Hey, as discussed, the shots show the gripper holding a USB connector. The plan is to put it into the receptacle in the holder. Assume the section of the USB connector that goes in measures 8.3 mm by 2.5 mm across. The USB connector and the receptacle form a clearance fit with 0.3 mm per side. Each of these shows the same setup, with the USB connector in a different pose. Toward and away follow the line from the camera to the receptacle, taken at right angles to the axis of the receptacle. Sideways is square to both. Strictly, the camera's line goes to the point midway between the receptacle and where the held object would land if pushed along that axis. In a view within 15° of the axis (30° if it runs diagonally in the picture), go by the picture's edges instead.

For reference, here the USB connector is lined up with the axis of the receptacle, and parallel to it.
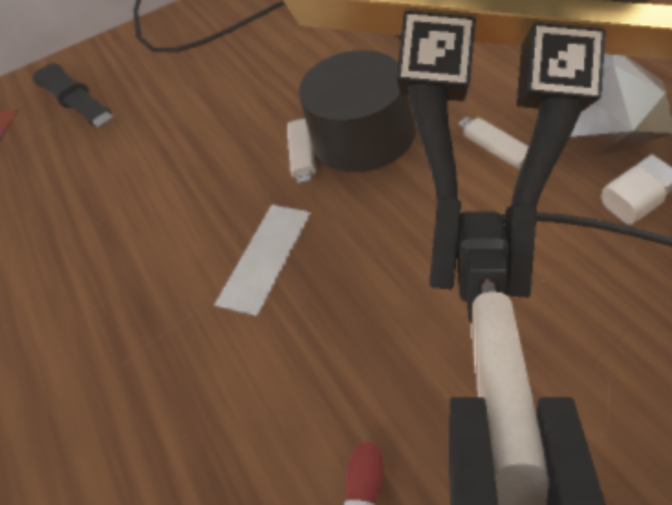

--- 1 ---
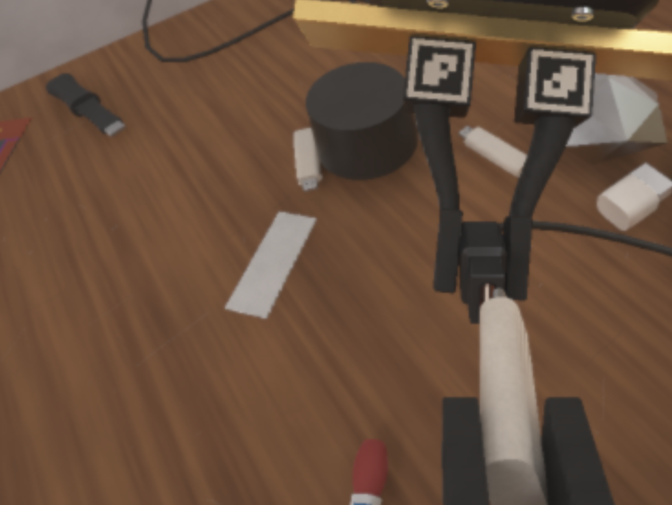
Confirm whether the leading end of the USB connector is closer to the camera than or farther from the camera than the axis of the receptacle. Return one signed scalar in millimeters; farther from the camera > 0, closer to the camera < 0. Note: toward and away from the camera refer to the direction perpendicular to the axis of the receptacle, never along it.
-5.2
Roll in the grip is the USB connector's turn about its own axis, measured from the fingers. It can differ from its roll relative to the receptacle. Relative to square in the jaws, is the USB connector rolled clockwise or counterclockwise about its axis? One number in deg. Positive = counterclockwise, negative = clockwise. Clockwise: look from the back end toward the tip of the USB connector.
18.3
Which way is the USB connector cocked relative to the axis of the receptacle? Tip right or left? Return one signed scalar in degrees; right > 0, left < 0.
4.2
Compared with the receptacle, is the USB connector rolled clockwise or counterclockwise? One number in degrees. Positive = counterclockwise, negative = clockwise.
18.4
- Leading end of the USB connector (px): (502, 304)
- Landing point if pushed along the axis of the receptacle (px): (497, 279)

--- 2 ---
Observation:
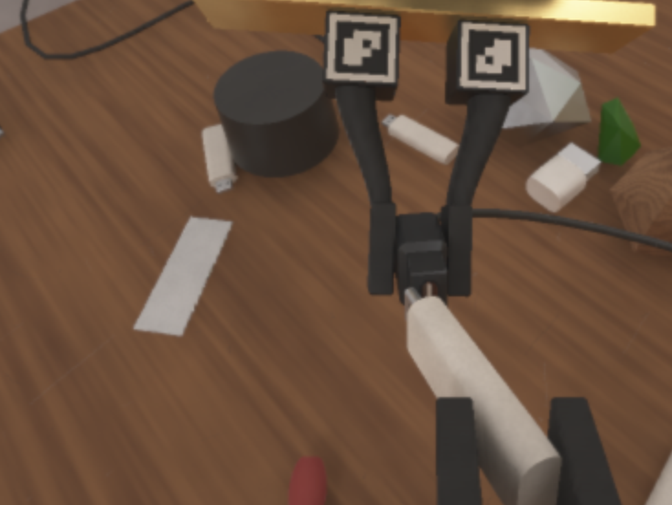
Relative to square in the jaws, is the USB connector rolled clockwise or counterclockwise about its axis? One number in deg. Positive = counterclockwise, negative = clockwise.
-0.3
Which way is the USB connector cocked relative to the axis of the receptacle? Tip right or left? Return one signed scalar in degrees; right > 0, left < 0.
-16.1
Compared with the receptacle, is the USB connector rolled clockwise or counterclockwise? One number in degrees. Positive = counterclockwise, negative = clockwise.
0.0
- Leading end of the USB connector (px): (409, 303)
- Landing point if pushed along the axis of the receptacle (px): (409, 302)

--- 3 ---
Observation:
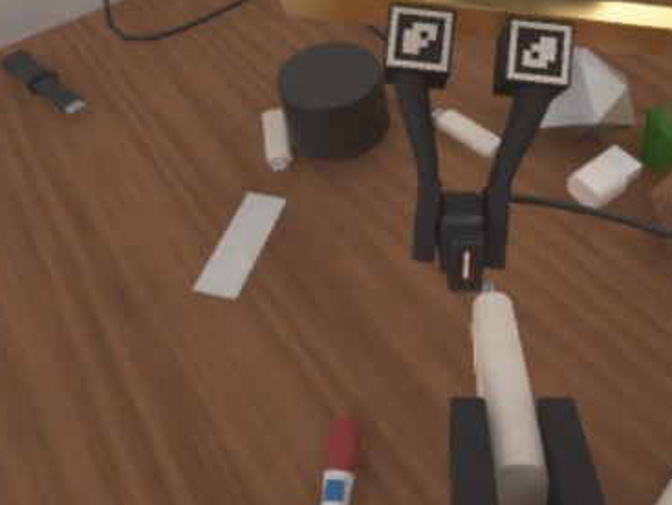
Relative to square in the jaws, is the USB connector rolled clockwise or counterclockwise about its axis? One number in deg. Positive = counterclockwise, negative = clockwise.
0.0
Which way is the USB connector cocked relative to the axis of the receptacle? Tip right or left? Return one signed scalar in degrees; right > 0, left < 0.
2.7
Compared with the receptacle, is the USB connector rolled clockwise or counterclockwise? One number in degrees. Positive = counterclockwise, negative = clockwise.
1.6
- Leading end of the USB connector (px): (487, 297)
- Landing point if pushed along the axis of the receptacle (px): (480, 265)

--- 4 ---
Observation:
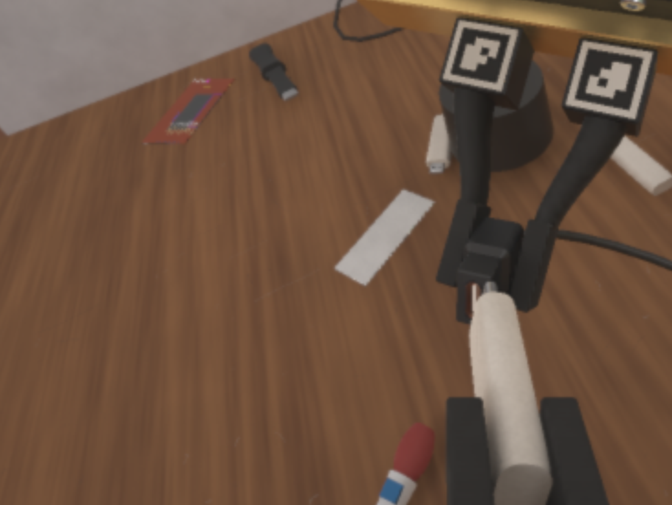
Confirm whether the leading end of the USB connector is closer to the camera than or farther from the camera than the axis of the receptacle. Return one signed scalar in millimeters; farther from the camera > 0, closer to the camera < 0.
-3.5
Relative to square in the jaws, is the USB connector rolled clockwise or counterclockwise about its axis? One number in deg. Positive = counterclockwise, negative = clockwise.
-8.7
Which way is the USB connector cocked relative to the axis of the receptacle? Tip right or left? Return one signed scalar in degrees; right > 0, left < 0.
-20.6
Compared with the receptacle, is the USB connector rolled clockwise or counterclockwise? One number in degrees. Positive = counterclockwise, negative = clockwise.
-8.7
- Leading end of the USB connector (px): (487, 297)
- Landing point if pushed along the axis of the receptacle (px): (489, 295)

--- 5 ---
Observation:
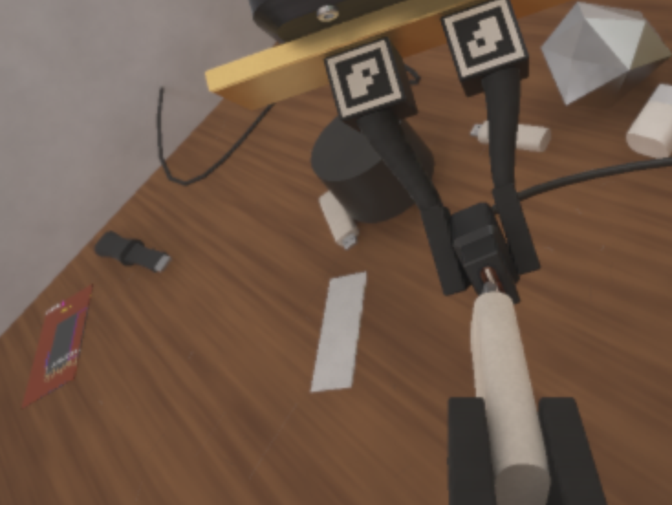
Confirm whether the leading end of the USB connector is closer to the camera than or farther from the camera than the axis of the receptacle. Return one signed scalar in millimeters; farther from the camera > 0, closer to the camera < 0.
2.2
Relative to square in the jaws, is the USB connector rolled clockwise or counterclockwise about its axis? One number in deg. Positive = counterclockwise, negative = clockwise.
-4.6
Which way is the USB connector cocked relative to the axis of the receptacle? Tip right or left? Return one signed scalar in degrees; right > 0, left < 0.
3.0
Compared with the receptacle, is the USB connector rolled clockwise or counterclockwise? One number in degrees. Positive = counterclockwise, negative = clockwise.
-28.4
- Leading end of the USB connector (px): (487, 297)
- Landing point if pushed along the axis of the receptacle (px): (487, 295)

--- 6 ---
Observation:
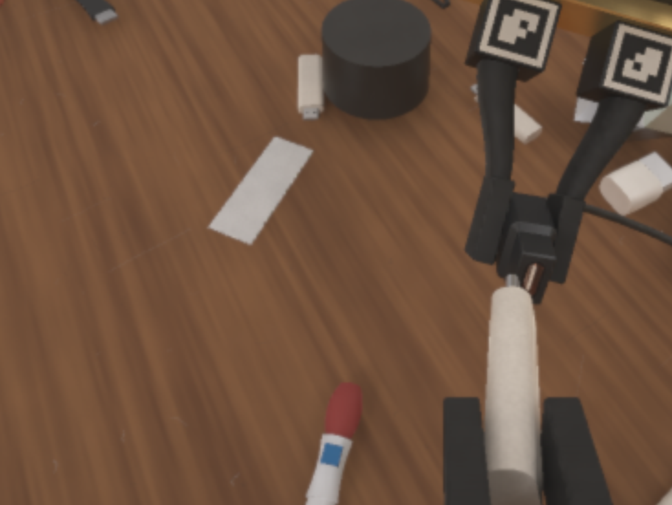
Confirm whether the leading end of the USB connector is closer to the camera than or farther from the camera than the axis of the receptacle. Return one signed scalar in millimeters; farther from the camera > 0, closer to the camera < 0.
-3.2
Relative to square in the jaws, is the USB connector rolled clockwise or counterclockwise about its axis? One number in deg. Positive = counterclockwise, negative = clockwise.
11.7
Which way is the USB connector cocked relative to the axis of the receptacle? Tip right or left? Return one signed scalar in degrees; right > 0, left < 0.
6.4
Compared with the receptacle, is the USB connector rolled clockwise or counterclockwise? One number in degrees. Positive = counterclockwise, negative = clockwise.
22.3
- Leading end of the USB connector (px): (514, 289)
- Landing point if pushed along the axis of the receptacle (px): (510, 271)

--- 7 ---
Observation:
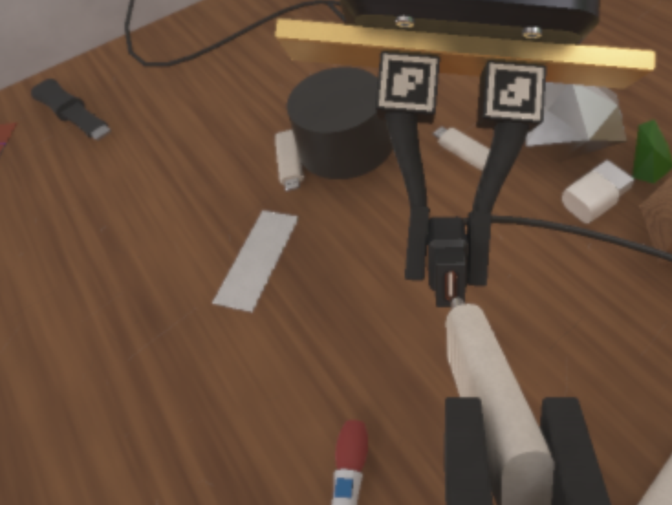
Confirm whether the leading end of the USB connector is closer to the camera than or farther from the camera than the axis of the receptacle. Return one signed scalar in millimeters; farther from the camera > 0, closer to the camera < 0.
-11.2
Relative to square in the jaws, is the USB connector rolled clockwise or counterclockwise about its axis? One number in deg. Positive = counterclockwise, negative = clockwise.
0.6
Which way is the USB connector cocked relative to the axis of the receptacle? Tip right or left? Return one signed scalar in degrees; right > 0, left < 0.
-8.2
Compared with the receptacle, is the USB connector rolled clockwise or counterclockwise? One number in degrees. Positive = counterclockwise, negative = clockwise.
0.0
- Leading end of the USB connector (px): (457, 314)
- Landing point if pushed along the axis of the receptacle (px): (448, 248)
